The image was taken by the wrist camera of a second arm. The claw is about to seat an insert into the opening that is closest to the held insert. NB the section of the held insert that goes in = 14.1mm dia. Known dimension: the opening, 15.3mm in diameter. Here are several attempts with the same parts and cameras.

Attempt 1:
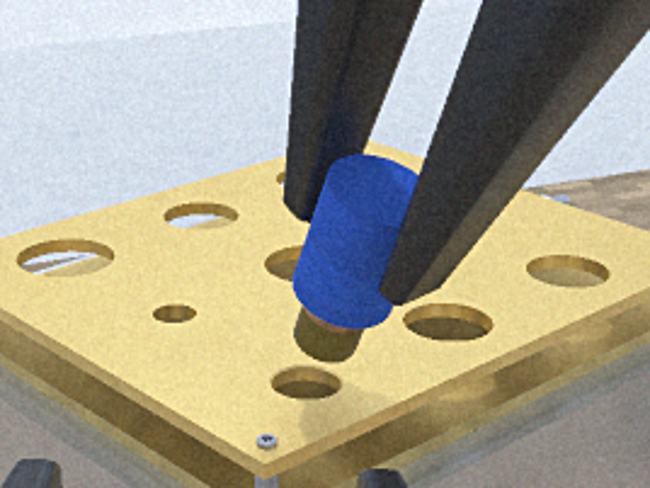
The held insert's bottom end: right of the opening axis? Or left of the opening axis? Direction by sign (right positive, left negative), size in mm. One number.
3.5

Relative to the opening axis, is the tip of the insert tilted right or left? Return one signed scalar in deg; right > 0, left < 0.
-14

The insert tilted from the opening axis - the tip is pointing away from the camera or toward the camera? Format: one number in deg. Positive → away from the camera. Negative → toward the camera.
15

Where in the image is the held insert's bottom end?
(324, 340)

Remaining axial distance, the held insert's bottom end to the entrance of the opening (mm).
10.3 mm

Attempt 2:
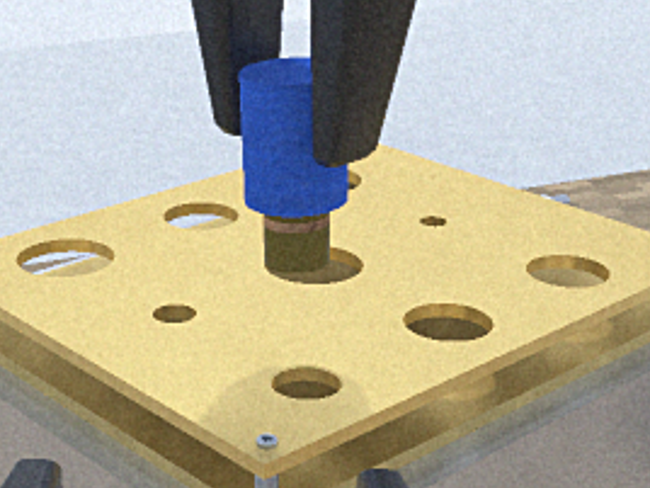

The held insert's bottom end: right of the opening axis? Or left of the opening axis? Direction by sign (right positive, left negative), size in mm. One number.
-2.8

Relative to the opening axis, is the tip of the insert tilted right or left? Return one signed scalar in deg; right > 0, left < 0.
2

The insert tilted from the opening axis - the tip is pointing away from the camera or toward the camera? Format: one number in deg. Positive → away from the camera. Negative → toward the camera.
-1

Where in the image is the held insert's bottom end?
(297, 261)

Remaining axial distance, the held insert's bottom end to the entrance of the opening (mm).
23.9 mm
